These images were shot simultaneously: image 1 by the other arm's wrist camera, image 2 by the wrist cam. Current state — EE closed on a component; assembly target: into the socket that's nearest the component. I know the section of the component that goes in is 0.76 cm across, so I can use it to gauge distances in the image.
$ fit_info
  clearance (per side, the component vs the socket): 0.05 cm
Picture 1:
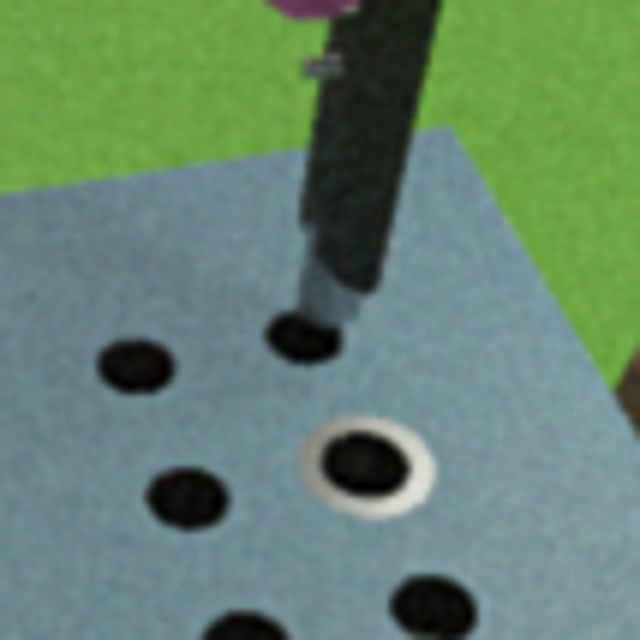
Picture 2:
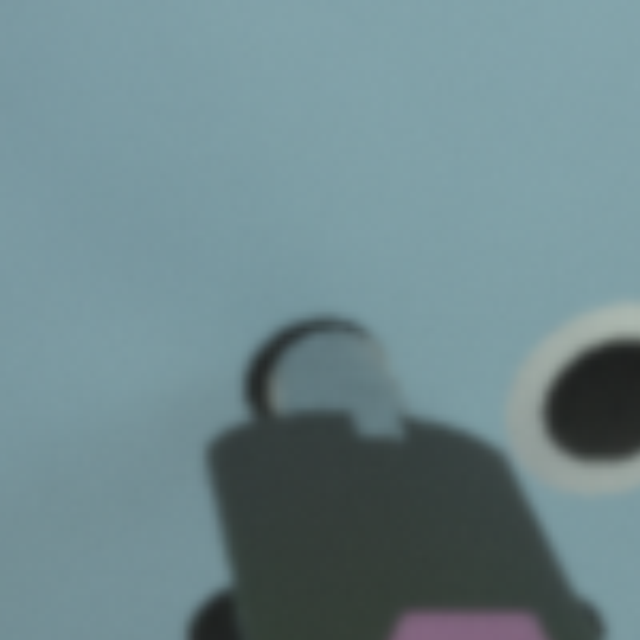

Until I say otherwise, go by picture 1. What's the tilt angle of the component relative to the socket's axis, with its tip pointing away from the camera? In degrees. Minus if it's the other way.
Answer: -3
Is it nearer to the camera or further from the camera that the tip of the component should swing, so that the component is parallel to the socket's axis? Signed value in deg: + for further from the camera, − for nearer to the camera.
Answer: 3
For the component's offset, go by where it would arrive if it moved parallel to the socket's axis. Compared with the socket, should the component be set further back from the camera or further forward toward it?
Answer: Further forward
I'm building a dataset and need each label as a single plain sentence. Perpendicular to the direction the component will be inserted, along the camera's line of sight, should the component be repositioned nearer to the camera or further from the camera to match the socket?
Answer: It should be repositioned nearer to the camera.
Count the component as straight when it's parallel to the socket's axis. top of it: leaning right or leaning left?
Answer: right
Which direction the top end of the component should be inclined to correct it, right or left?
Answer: It should be inclined to the left.
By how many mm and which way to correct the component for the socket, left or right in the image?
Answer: 2.1 mm left
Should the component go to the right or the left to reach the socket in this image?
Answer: The left
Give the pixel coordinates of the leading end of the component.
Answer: (327, 305)
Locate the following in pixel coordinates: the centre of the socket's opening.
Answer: (304, 337)
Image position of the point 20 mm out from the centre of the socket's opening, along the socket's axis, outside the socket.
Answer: (322, 207)
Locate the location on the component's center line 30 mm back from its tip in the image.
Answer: (367, 94)
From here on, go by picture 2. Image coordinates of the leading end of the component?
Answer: (331, 382)
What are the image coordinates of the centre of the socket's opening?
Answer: (316, 380)
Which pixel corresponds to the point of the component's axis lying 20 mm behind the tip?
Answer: (396, 564)
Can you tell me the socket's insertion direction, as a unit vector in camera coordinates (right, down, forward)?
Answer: [-0.22, -0.30, 0.93]
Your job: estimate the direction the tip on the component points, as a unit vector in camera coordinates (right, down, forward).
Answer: [-0.20, -0.26, 0.95]
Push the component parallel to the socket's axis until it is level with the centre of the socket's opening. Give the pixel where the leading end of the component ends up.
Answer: (318, 346)
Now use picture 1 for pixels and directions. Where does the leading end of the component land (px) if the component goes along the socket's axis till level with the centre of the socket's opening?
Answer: (323, 331)
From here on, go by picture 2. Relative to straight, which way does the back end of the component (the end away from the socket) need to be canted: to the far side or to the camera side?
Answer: Far side
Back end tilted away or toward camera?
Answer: toward
